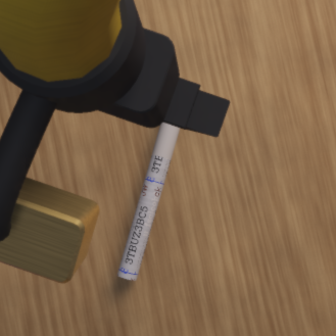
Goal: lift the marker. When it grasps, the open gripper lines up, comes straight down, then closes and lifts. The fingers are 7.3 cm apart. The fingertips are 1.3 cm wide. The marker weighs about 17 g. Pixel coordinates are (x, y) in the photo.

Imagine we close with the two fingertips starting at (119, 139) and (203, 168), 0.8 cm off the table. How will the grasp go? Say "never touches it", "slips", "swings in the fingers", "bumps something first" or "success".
success
